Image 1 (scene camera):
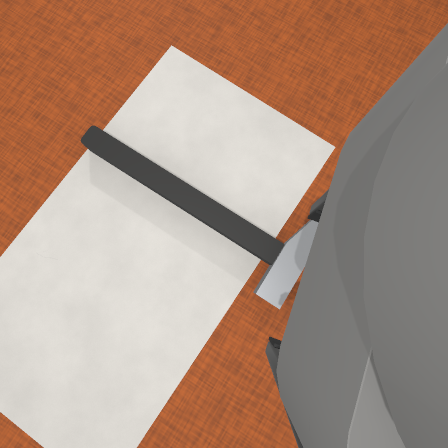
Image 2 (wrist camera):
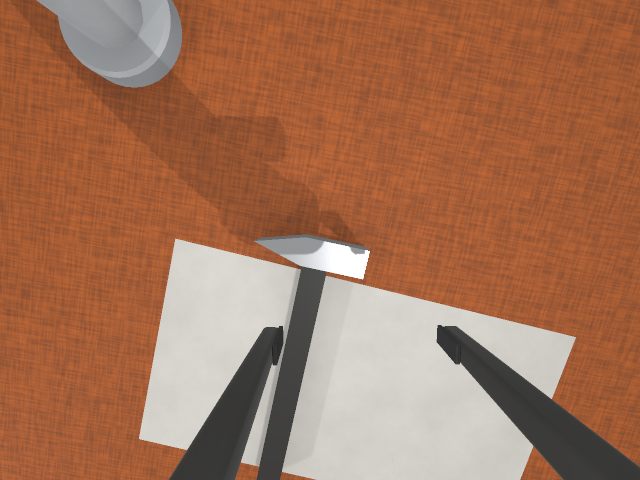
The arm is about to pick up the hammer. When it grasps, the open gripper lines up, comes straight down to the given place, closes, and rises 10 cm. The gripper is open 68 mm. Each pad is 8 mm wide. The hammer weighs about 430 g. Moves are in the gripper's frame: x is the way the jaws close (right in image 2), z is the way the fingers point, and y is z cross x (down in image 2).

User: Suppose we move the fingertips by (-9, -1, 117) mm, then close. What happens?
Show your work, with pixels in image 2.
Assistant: Open fingertips: (293, 270) and (369, 270)
Their height above the table: 16 mm
Way in: clear.
The fingers overlap it by 9 mm from their tips.
Width at the pads: 56 mm
Once gripped, the pads press on it about 15° from head-on.
Weight: about 430 g
Center of mass: (317, 270), 16 mm horizontally from the middle of where it's gripped
The pads can hold that.
Answer: It's held firmly, and lifts cleanly.
